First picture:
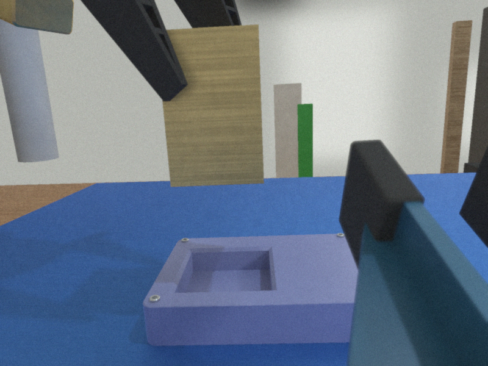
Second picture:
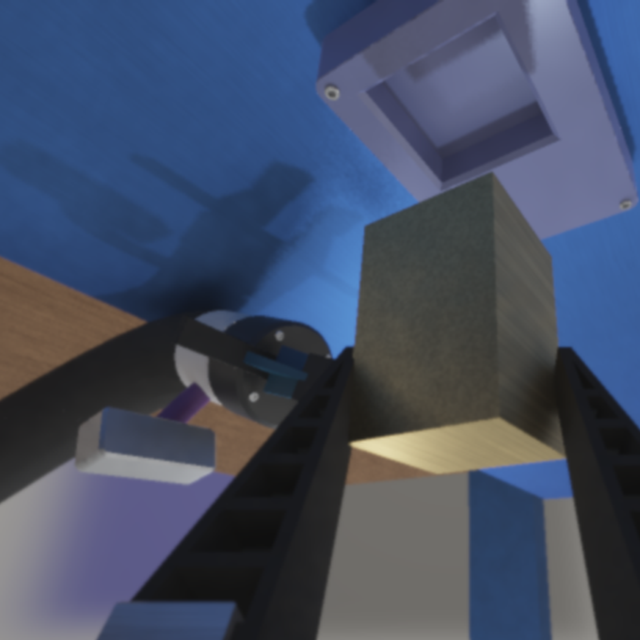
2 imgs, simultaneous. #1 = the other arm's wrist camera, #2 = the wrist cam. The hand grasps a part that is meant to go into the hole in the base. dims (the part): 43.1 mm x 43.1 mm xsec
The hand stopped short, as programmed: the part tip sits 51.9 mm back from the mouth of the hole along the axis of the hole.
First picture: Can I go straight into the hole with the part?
Yes. It's lined up and straight, so slide it straight in.

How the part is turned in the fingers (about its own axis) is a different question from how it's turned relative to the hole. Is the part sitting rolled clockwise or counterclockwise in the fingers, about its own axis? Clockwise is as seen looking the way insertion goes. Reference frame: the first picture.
Counterclockwise

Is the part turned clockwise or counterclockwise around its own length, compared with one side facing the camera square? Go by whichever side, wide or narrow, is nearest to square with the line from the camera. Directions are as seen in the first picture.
Clockwise

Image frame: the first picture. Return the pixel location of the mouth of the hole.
[226, 266]

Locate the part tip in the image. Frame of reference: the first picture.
[221, 175]

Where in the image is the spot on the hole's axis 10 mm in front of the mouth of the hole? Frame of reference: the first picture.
[225, 249]

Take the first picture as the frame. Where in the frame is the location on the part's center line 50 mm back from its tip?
[215, 75]

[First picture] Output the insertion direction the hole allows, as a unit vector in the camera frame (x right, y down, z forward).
[0.05, 0.97, 0.22]

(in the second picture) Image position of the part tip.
[462, 241]

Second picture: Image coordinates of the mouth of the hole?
[463, 117]

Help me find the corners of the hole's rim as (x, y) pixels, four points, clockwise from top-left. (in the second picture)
[364, 95], [494, 20], [553, 138], [441, 186]

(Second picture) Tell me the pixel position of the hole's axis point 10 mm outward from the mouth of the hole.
[463, 139]

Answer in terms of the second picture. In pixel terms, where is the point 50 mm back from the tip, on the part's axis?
[462, 389]

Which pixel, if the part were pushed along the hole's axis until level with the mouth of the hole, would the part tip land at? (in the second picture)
[461, 120]

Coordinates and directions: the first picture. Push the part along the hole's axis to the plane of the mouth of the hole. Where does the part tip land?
[227, 267]

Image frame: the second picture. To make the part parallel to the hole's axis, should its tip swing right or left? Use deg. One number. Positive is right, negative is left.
0
